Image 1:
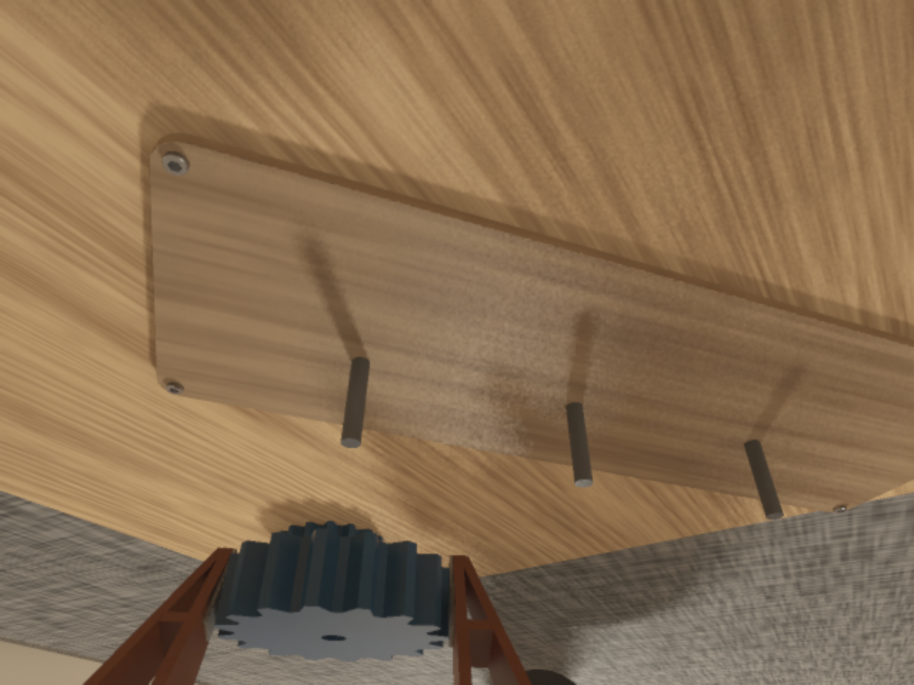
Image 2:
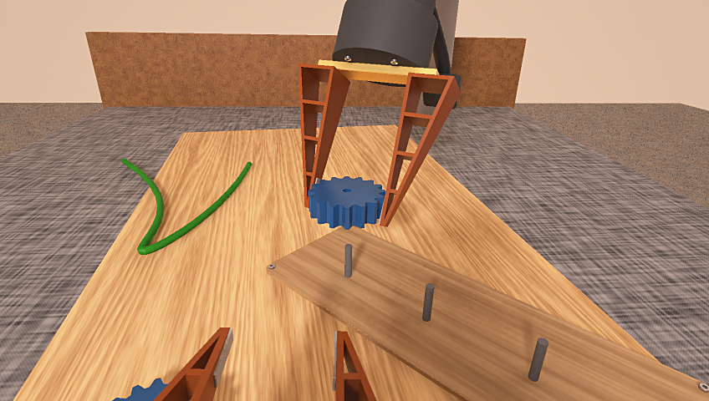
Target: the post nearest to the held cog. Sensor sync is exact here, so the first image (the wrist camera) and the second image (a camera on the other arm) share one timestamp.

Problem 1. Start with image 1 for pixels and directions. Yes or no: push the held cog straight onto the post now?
No. Move the held cog 2 mm to the left and 5 mm toward the viewer. Then push it straight on.
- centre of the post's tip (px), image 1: [350, 443]
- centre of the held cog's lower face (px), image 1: [341, 569]
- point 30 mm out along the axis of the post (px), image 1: [336, 553]
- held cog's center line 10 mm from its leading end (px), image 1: [336, 611]
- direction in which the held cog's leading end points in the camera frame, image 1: [0.01, -0.79, 0.61]
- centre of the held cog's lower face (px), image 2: [346, 210]
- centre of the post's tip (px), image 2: [348, 245]
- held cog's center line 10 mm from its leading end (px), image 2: [346, 198]
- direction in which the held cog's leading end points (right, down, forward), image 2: [-0.02, 0.91, 0.42]
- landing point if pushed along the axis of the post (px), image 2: [346, 249]
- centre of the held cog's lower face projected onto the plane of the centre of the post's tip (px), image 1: [355, 452]
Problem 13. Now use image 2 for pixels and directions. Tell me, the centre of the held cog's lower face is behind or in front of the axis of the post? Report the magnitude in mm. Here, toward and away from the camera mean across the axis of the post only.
5 mm in front
